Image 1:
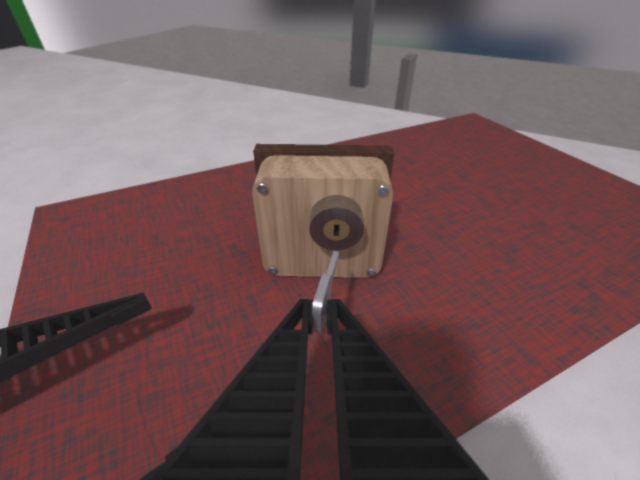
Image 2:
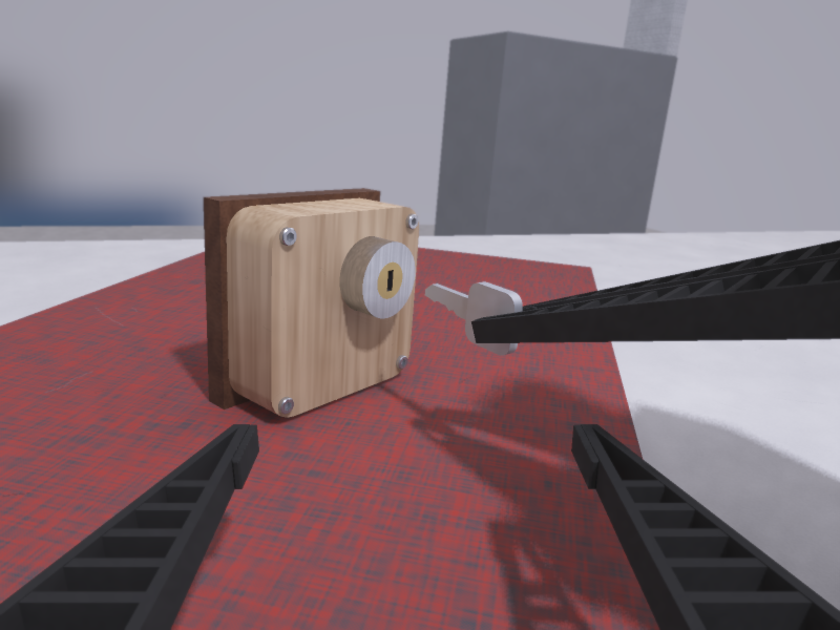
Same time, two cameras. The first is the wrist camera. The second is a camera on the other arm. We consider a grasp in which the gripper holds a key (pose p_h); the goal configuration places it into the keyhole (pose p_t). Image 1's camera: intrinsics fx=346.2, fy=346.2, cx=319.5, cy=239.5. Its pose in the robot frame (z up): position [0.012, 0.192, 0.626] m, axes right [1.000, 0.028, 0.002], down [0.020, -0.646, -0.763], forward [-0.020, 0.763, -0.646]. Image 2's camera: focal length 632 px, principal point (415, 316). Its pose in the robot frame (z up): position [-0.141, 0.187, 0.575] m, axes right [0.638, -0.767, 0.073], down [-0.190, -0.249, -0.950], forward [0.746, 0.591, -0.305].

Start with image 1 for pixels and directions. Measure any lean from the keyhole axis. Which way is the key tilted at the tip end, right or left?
Right
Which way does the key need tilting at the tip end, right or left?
Left
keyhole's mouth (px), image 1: (336, 230)
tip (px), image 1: (337, 253)
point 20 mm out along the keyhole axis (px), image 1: (336, 258)
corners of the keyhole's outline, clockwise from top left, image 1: (333, 224), (339, 224), (339, 236), (333, 235)
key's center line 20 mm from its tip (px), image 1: (327, 285)
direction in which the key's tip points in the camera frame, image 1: [0.23, -0.63, 0.74]
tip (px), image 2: (427, 291)
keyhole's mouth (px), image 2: (390, 280)
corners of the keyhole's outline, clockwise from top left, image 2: (388, 270), (393, 269), (392, 290), (386, 291)
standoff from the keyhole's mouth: 16 mm
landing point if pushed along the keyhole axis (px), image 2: (390, 280)
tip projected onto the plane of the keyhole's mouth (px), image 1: (336, 230)
